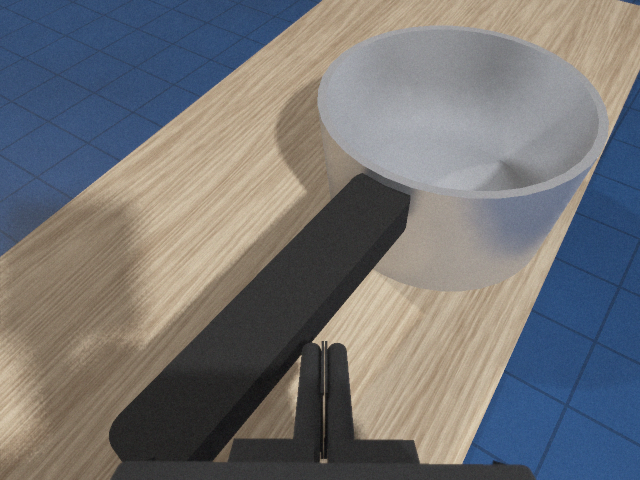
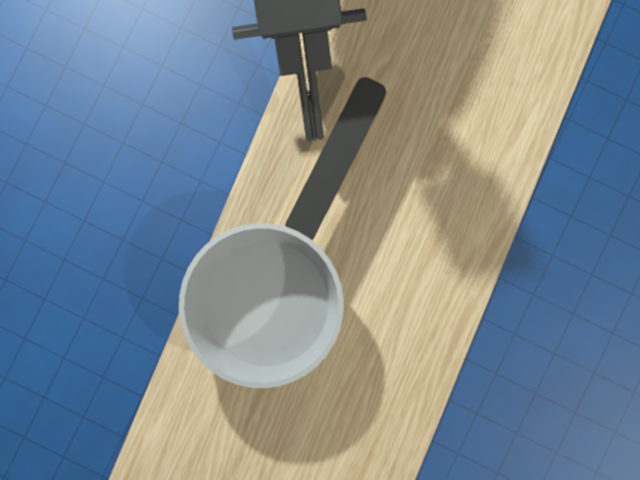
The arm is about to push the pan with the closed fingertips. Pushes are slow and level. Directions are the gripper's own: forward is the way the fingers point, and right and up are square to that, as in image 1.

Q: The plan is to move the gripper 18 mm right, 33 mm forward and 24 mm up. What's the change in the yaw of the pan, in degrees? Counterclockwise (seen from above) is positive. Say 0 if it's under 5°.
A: 0

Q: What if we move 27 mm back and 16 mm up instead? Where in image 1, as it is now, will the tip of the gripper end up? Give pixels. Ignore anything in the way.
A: [324, 353]

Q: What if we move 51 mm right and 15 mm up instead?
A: [508, 318]
